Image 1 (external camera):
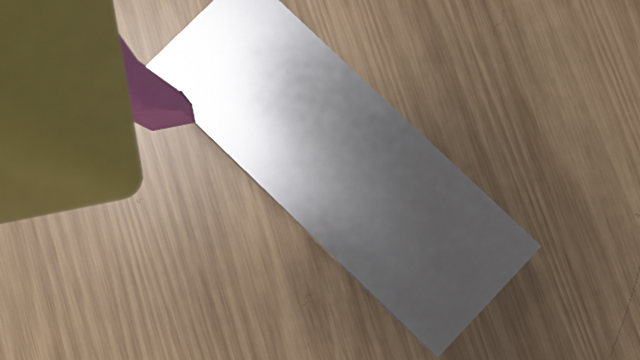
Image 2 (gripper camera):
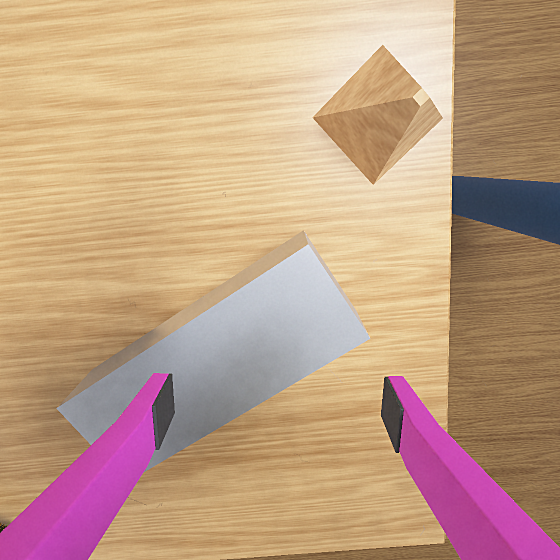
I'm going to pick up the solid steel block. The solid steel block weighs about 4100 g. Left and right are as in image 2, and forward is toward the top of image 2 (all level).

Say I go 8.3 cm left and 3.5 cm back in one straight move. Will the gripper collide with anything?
No.
